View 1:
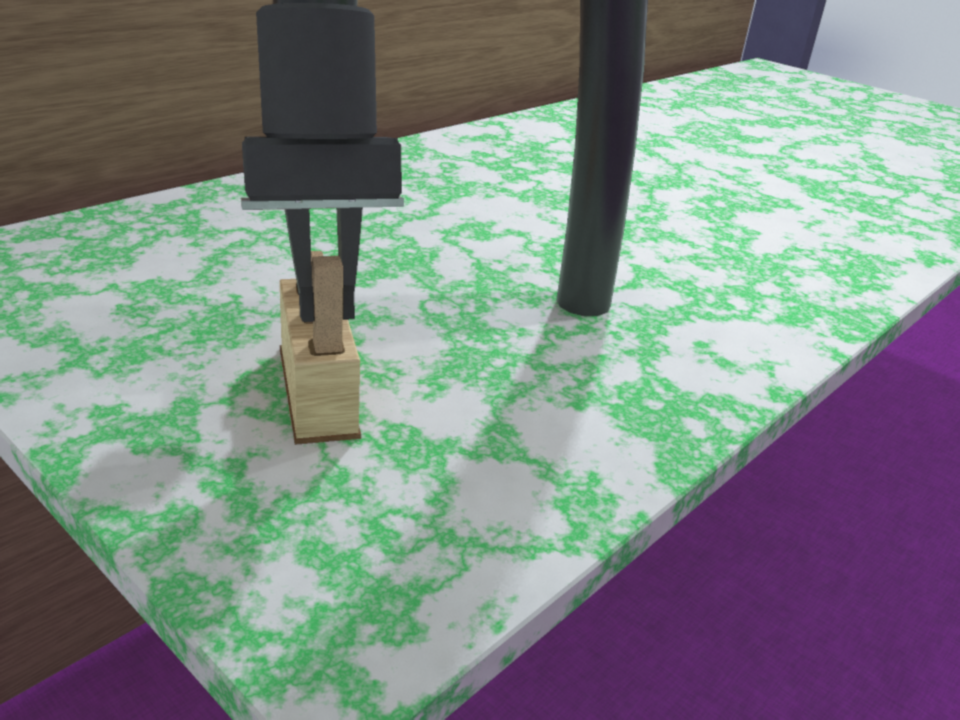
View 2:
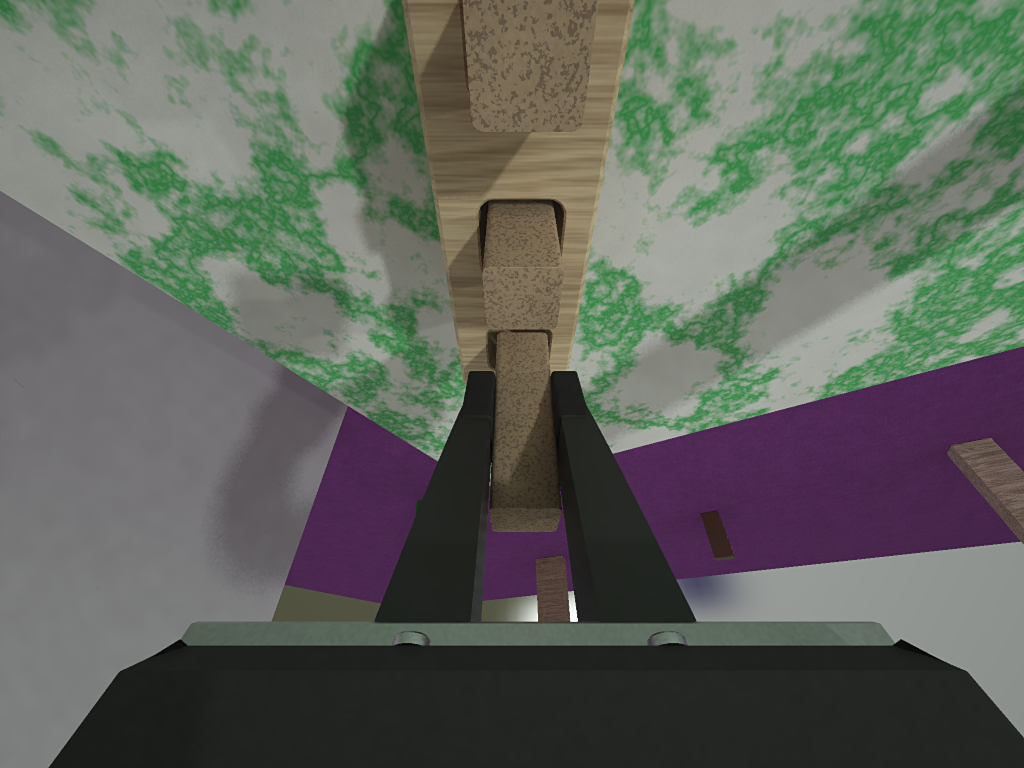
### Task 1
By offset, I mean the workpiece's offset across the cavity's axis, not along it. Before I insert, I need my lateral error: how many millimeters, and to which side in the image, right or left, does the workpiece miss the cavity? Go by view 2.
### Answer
1 mm, right
